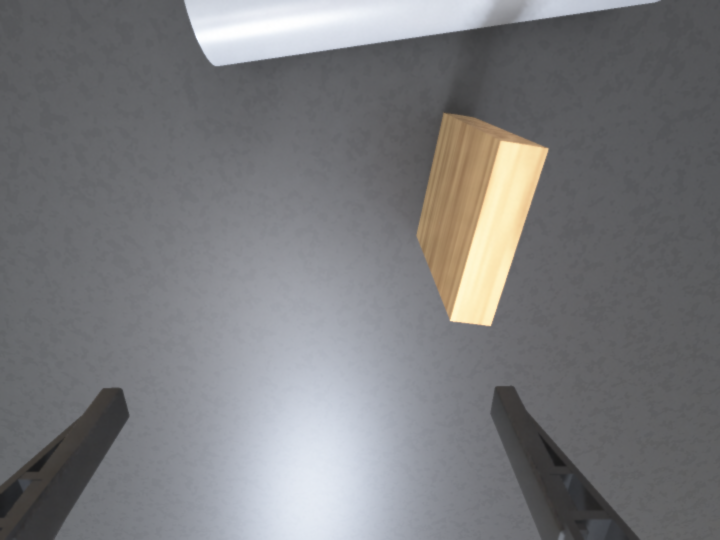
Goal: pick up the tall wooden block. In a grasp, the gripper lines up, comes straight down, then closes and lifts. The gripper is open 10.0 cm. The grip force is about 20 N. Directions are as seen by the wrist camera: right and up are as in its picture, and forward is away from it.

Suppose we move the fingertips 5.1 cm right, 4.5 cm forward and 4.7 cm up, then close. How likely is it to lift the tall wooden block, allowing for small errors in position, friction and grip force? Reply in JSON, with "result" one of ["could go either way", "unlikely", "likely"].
{"result": "likely"}

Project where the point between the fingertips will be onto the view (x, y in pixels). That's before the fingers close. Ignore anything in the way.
(459, 241)

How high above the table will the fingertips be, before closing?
3.7 cm

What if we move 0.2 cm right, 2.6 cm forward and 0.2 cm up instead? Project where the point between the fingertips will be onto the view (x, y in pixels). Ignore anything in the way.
(325, 371)

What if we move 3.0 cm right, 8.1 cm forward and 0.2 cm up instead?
(395, 344)
